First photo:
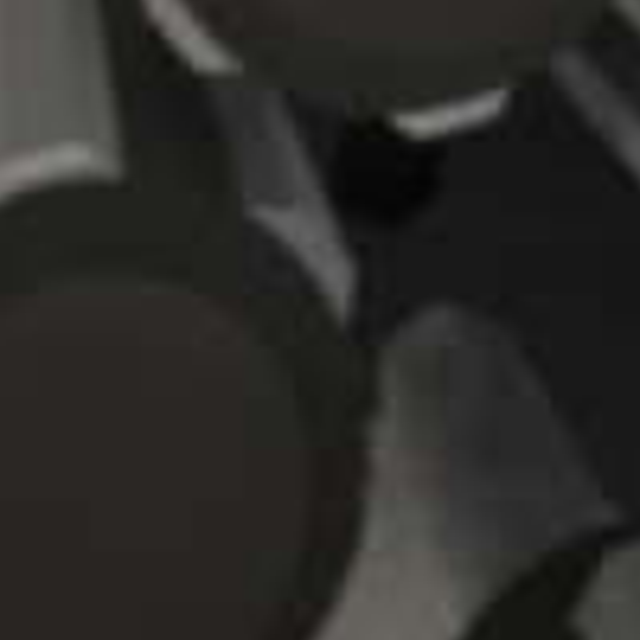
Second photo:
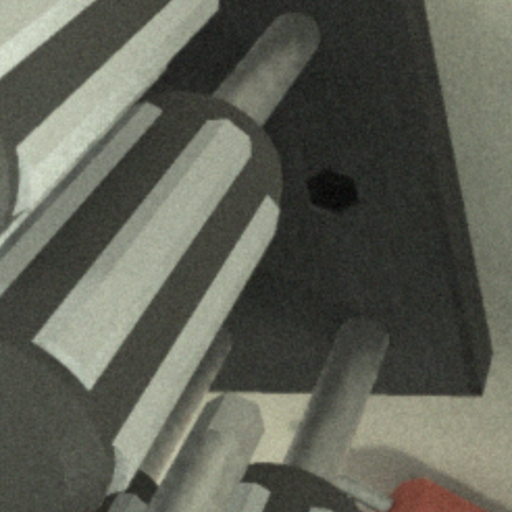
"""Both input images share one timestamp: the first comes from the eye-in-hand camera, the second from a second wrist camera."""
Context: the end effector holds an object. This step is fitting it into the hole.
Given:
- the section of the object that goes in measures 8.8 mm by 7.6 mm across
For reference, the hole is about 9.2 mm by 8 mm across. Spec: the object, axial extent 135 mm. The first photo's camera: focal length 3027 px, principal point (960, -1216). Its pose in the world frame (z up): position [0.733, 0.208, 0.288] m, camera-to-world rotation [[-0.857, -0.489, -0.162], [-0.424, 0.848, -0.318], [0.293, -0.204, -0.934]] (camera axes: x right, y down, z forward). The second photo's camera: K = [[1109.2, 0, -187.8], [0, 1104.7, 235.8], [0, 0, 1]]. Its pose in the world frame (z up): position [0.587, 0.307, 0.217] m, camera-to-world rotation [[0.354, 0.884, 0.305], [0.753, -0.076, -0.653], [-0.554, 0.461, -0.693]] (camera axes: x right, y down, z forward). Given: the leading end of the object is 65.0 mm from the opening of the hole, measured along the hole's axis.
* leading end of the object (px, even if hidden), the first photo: (441, 372)
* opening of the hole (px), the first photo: (389, 167)
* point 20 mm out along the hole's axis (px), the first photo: (419, 225)
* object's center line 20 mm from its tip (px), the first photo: (491, 472)
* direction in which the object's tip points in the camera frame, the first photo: [-0.30, 0.21, 0.93]
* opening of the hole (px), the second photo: (330, 193)
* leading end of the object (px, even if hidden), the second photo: (236, 414)
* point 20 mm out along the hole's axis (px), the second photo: (303, 243)
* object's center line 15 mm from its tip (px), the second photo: (203, 476)
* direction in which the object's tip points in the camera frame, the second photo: [0.56, -0.46, 0.69]
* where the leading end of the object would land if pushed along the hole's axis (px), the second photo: (337, 215)
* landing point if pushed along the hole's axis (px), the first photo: (336, 146)

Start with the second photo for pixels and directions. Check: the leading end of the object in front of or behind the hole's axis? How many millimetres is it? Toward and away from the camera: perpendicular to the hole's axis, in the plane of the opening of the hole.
4 mm behind

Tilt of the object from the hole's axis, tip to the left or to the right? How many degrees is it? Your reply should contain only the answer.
0°

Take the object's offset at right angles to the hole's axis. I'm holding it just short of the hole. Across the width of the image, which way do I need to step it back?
To the left.

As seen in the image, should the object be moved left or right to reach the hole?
Left

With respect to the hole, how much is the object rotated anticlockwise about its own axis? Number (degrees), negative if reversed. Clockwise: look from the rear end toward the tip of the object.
0
